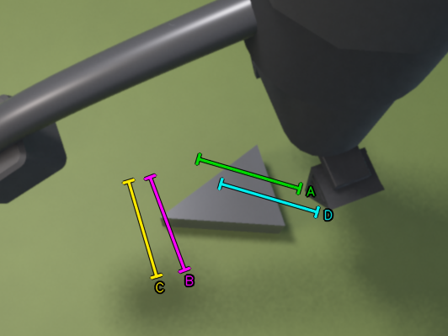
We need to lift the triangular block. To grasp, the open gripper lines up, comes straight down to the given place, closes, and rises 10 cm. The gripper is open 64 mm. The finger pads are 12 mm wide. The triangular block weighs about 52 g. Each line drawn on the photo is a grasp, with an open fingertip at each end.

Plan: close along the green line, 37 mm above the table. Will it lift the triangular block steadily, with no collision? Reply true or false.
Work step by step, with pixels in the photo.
Open fingertips: [198, 159] and [299, 188]
Way in: clear.
Between the pads: nothing. They close 7 mm short of it.
Answer: false
